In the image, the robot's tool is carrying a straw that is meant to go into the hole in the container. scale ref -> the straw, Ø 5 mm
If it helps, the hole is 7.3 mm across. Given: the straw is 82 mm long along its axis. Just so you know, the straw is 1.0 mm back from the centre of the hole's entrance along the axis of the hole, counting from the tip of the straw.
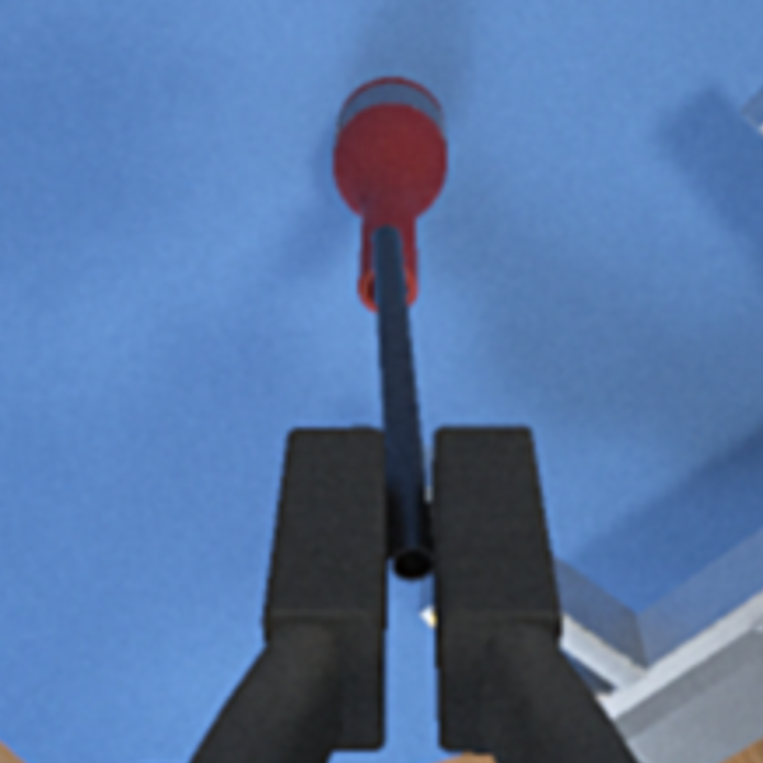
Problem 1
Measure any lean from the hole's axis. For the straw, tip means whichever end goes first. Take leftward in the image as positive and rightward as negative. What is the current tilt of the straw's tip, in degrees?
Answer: 2°
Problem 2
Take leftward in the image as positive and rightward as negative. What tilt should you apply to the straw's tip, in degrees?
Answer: -2°
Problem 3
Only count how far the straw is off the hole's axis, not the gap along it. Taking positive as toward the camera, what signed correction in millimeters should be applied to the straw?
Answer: -10.5 mm
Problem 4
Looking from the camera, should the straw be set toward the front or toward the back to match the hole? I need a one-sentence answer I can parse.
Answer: It should be set toward the back.
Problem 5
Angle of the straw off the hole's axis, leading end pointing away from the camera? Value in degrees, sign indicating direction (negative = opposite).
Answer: 2
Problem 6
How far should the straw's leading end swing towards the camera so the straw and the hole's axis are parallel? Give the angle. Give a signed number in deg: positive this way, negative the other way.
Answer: 2
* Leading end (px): (386, 238)
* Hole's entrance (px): (387, 290)
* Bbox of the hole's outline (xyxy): [366, 271, 408, 308]
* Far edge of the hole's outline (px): (387, 308)
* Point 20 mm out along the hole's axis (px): (386, 352)
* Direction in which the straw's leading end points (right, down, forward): [0.03, -0.56, 0.83]
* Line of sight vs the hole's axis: 29°
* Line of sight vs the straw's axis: 25°
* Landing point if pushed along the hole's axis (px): (386, 235)
